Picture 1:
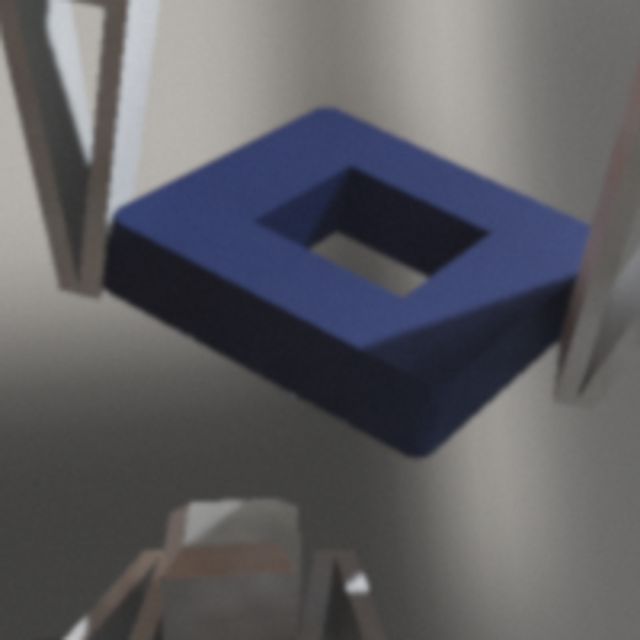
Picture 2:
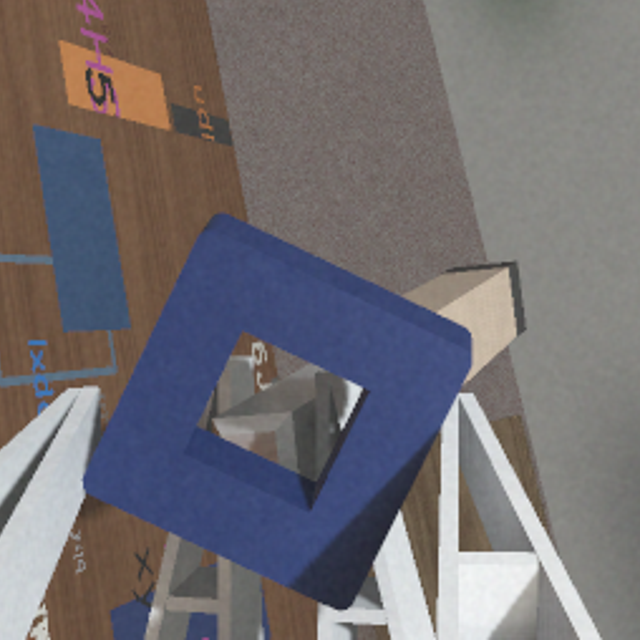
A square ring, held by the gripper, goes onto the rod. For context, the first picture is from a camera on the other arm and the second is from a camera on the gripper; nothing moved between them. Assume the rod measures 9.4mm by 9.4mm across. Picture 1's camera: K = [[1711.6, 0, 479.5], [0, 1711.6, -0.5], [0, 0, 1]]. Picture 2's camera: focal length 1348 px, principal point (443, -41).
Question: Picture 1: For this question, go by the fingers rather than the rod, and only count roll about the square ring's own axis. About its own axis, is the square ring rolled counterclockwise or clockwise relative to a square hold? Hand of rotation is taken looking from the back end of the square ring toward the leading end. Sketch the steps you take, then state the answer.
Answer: Across its leading end, its midline runs from (213, 222) to (519, 378)
Square in the fingers, that would run from (178, 256) to (540, 338)
So it's rolled about 25° clockwise
Answer: clockwise
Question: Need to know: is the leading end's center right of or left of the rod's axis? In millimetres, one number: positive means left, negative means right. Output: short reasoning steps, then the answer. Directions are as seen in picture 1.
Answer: Leading end at (359, 297), rod at (231, 521)
Gap along the axis ≈ 13.1 mm
Pushed straight on, it lands at (362, 458)
Its miss has a component of 133.1 px right
Scale that way ≈ 13.55 px/mm
Offset = 133.1 / 13.55 = 9.8 mm
Answer: -9.8
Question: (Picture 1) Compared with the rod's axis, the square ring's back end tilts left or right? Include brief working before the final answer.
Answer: Leading end at (359, 297)
10 mm back along its center line: (384, 182)
If it were straight, that would be at (357, 169)
The difference has a component of 25.7 px right
At about 13.5 px/mm, that's 25.7 / 13.5 = 1.9 mm
Its back end leans asin(1.9 / 10) = 11° that way, so its leading end points left
Answer: right
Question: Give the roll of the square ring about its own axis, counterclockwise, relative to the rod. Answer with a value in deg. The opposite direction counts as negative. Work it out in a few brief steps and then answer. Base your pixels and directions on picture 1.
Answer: Across its leading end, its midline runs from (213, 222) to (519, 378)
Matched to the rod, that would run from (173, 271) to (539, 321)
So it's rolled about 34° clockwise
Answer: -34
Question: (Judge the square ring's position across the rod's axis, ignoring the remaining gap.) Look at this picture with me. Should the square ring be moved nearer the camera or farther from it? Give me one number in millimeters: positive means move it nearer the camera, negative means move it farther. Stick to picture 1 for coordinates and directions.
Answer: +8.9 mm
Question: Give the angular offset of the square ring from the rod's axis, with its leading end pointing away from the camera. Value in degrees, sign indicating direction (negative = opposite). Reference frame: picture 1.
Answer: 13
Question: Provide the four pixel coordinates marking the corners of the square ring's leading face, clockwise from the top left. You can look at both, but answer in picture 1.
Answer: (93, 288), (313, 167), (601, 305), (420, 467)
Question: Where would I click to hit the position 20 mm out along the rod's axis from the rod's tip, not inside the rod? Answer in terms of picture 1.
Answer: (222, 253)
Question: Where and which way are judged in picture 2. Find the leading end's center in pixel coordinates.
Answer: (284, 395)
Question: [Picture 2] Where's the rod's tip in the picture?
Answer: (250, 463)
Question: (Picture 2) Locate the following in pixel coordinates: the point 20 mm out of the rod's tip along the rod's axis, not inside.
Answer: (171, 518)
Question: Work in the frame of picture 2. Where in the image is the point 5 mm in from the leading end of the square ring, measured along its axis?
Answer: (277, 417)
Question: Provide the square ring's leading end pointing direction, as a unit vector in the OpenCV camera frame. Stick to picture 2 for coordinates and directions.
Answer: [0.01, -0.08, 1.00]
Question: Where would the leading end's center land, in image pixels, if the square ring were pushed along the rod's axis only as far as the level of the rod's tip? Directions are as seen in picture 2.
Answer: (326, 370)
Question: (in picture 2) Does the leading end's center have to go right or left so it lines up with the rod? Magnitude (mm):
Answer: left, 8.5 mm
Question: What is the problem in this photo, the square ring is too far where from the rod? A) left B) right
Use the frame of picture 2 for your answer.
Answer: B
